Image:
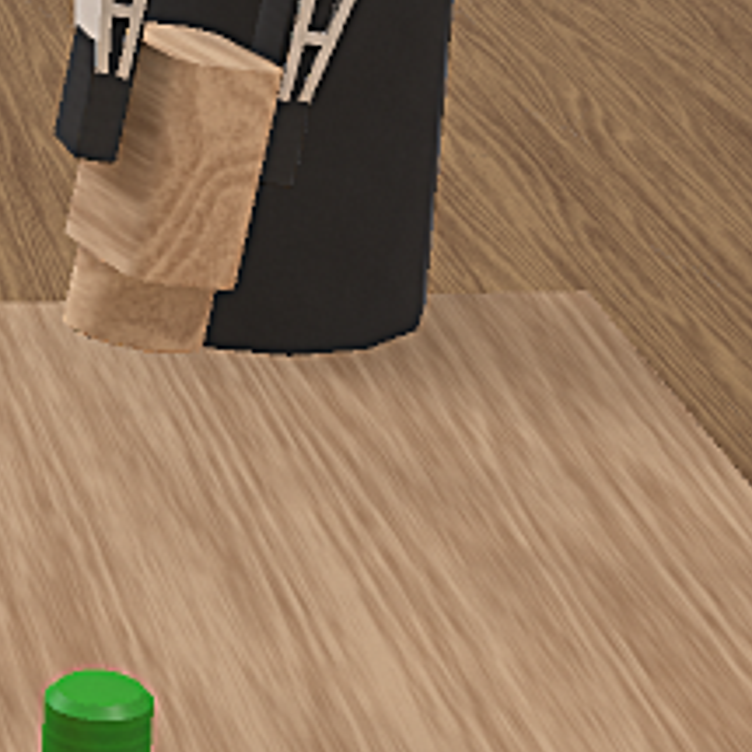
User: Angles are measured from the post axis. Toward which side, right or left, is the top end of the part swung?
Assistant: right
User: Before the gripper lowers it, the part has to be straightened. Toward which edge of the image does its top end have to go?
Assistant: Left
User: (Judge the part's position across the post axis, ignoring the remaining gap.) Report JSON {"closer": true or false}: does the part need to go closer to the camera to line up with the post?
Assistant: {"closer": true}
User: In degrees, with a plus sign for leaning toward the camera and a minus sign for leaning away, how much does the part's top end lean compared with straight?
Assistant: -7.2°
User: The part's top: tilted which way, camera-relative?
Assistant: Away from the camera.
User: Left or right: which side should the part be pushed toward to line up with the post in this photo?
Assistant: left
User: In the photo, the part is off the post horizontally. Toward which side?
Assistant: The right side
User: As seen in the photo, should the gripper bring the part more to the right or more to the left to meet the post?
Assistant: It should bring it more to the left.
